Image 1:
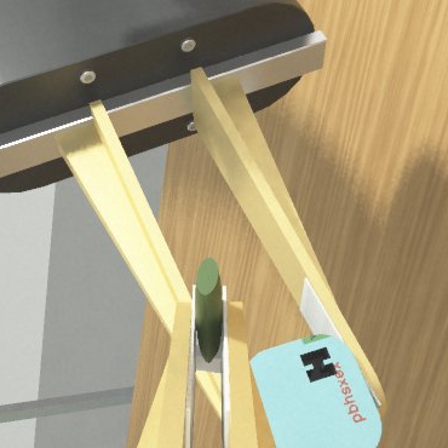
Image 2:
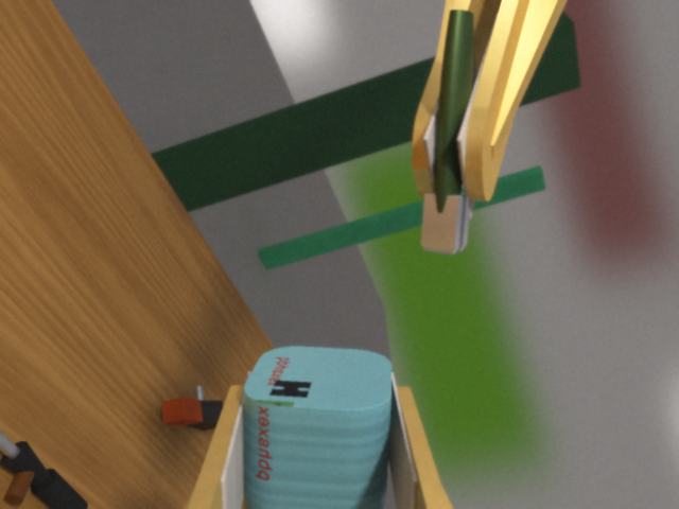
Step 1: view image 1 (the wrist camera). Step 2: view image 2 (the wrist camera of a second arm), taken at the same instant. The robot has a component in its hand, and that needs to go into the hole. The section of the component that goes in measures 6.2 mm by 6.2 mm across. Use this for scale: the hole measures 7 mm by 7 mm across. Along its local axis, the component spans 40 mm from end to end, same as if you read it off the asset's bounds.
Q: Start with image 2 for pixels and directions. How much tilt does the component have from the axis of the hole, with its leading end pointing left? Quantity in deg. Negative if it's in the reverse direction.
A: 0.8

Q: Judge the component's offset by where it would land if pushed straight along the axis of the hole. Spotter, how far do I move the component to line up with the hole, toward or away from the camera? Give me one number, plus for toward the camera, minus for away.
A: -1.1 mm

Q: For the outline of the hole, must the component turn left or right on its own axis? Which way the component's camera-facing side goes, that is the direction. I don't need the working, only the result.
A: right

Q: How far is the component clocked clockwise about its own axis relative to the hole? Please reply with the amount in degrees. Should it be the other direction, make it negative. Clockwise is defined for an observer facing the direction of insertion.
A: 25.8
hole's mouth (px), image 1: [318, 364]
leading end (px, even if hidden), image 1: [211, 358]
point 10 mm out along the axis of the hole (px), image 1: [323, 350]
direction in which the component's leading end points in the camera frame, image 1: [0.01, 0.56, 0.83]
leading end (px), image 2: [443, 250]
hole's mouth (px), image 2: [291, 388]
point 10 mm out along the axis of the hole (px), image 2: [291, 338]
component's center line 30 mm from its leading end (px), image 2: [457, 74]
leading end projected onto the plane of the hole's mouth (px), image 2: [434, 397]
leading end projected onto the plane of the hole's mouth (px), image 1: [211, 398]
